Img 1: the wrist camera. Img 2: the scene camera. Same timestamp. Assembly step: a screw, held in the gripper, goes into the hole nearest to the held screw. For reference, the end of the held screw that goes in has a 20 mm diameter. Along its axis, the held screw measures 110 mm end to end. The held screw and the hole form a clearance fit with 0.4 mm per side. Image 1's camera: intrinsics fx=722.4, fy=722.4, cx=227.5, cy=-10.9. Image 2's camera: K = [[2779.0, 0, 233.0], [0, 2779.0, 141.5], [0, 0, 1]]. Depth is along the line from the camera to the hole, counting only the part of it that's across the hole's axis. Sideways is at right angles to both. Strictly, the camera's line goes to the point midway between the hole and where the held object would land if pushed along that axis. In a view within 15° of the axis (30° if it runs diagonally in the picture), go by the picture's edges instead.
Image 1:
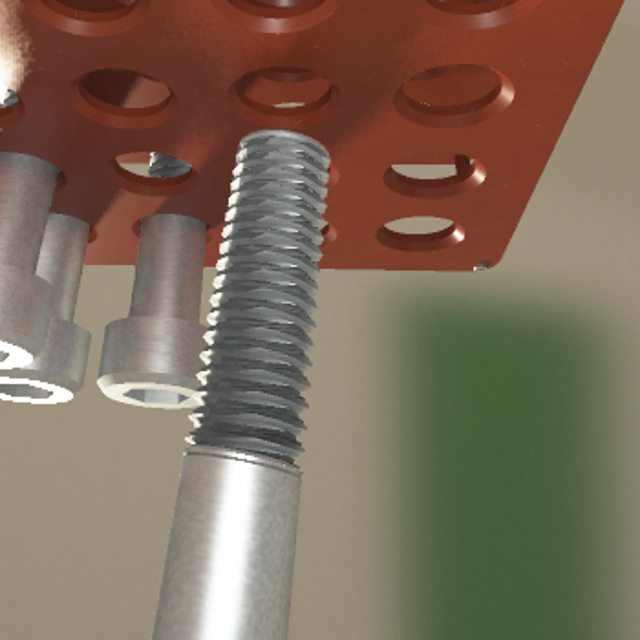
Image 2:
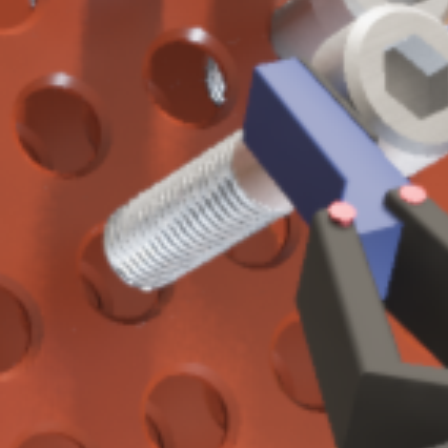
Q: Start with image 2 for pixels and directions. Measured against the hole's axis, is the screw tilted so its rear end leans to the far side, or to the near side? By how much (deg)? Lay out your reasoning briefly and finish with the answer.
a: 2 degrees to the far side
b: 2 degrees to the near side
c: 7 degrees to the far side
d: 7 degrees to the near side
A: If it were straight, the screw would be seen about 27° from end-on
It's seen about 34° from end-on
Its rear end leans 34 - 27 = 7° to the far side, so its tip points to the near side
Final answer: c

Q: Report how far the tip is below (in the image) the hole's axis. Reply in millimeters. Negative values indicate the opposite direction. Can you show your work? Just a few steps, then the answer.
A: Tip at [140, 248], hole at [126, 270]
Gap along the axis ≈ 10.8 mm
Pushed straight in, it lands at [121, 259]
Its miss has a component of 12.2 px toward the top of the picture
Scale that way ≈ 4.45 px/mm
Offset = 12.2 / 4.45 = 2.7 mm
Final answer: -2.7
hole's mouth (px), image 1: [283, 99]
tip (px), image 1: [284, 150]
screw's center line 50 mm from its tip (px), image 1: [248, 420]
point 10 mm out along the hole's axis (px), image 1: [283, 140]
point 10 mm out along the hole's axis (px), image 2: [143, 260]
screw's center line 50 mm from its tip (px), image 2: [256, 176]
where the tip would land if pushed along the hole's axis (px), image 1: [284, 106]
